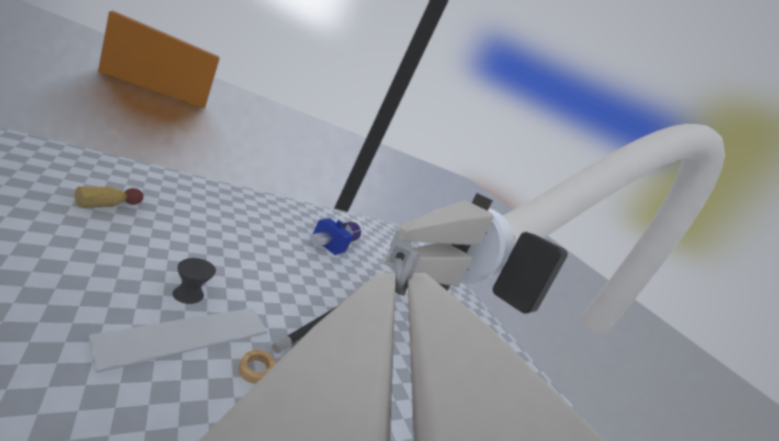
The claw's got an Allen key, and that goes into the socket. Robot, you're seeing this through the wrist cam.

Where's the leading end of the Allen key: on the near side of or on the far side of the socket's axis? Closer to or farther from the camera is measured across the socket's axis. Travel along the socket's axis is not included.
Far side
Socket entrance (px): x=400, y=256
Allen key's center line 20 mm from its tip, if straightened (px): x=398, y=276
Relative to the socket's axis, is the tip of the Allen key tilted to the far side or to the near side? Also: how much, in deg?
5 degrees to the far side
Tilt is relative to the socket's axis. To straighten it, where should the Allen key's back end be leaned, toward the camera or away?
It should be leaned away from the camera.
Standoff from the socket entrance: 6.5 mm
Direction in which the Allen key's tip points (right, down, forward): [-0.02, -0.09, 1.00]
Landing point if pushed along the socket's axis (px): x=398, y=258
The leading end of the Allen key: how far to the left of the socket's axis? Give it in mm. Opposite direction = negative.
0.7
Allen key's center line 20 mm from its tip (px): x=399, y=272
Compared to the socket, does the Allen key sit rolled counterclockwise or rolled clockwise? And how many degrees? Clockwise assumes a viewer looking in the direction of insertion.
Unclear from this view: somewhere between 12 degrees clockwise and 16 degrees counterclockwise. A closer look or another angle would help.
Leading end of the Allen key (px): x=398, y=262
